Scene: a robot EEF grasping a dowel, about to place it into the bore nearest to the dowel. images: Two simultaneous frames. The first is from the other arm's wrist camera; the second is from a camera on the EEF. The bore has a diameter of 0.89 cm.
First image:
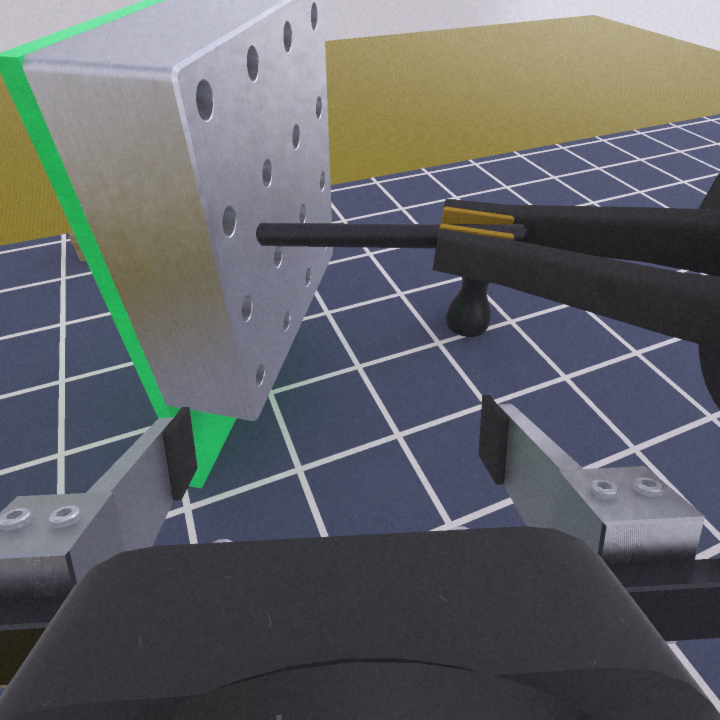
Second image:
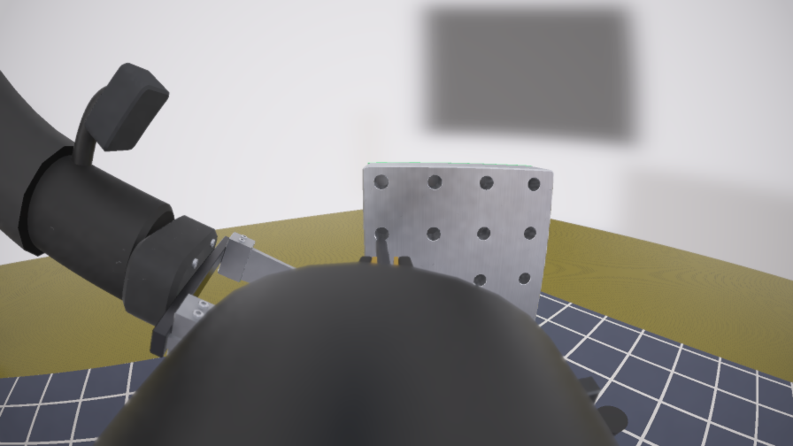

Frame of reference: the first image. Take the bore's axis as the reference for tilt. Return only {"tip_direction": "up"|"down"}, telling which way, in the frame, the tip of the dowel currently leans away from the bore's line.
{"tip_direction": "down"}

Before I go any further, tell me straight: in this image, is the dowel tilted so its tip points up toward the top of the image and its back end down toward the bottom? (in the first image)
No
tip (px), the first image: (258, 234)
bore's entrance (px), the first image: (229, 221)
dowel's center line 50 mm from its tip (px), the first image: (428, 236)
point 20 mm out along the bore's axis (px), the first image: (294, 229)
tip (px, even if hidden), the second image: (381, 243)
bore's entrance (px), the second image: (381, 234)
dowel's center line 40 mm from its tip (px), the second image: (383, 260)
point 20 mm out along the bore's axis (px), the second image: (380, 243)
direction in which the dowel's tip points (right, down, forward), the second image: [-0.07, -0.16, 0.98]
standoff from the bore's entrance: 8.7 mm
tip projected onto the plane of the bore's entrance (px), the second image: (381, 239)
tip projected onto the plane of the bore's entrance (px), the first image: (231, 231)

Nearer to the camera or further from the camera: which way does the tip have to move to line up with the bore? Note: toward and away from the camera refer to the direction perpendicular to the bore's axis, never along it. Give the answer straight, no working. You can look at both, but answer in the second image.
nearer
